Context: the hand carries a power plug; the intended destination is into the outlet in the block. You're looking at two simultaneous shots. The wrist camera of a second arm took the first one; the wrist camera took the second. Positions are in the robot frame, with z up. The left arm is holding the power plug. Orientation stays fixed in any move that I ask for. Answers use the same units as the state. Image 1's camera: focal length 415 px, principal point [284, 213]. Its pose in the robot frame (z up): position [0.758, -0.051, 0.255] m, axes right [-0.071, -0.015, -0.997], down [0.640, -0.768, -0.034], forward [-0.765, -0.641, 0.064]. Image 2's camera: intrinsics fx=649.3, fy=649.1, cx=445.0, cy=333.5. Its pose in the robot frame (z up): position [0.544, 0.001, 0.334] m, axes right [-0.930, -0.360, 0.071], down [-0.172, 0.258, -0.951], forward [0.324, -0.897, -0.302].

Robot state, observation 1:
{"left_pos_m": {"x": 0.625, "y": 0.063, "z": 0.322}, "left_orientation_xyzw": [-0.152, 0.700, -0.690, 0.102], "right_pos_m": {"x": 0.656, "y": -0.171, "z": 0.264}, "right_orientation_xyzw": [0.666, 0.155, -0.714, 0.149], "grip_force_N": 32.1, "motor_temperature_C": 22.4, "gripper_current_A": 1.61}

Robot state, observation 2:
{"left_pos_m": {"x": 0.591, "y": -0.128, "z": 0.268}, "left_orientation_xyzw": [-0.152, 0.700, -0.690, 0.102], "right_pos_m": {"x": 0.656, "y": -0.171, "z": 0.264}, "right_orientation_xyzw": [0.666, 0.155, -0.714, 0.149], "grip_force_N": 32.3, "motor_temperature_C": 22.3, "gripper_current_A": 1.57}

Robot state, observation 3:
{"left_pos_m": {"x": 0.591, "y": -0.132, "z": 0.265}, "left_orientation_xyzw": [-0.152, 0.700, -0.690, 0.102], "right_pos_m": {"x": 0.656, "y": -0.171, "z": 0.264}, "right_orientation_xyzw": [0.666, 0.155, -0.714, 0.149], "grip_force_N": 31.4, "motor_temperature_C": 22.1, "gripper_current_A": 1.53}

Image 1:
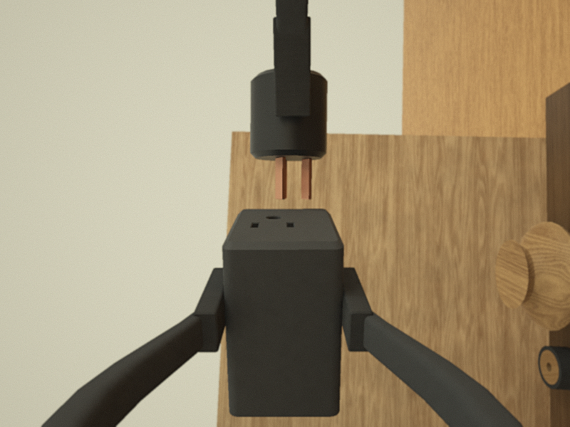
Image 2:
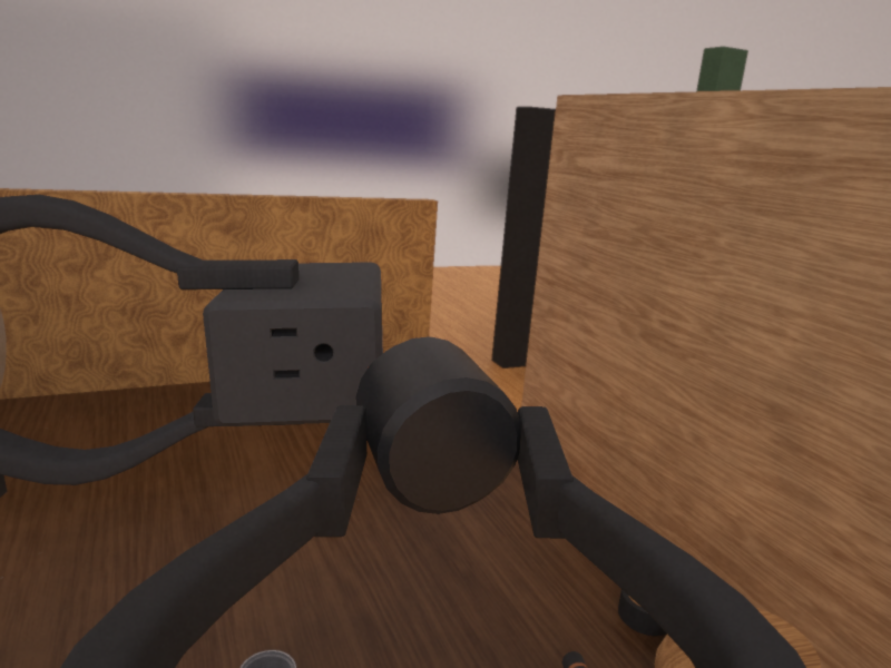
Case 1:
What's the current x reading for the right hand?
0.656 m
